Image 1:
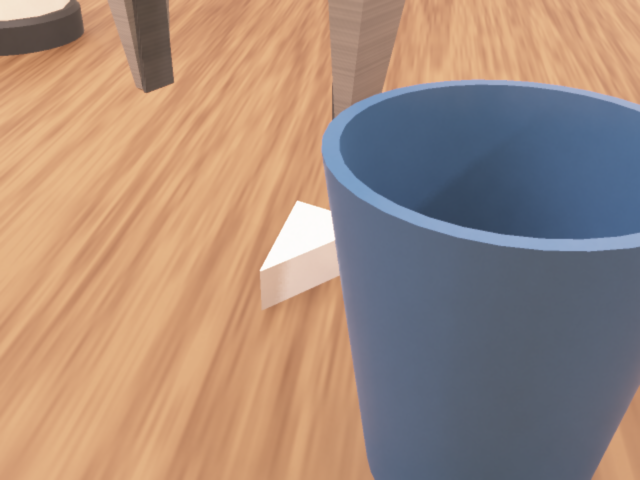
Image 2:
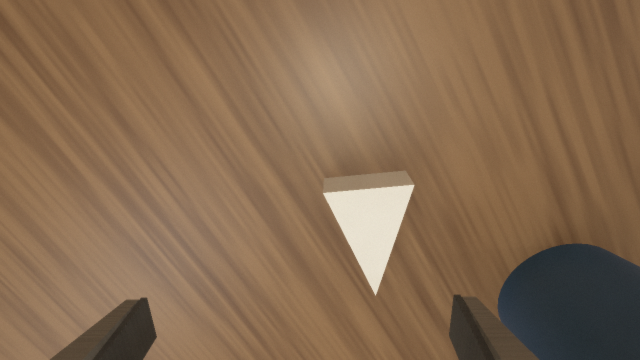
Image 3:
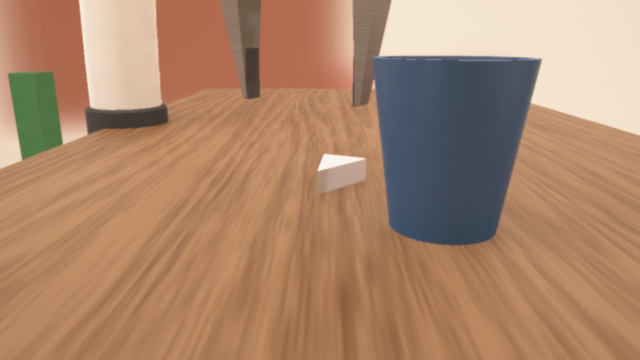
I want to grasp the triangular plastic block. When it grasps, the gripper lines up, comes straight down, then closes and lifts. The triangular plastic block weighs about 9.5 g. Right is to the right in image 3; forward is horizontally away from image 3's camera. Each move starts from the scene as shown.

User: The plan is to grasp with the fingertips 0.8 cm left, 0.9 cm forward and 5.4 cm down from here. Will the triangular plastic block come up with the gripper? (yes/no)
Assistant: no

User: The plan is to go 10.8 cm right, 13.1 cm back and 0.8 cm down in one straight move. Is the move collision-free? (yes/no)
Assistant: no

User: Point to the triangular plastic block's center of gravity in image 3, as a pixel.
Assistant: (336, 171)

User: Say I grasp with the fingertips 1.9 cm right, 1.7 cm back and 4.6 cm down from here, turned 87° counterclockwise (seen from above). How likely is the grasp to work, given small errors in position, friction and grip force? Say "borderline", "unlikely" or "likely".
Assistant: likely

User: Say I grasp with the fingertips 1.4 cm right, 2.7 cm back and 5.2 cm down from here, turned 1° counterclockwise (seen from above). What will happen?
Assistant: A finger hits the cup on the way in.
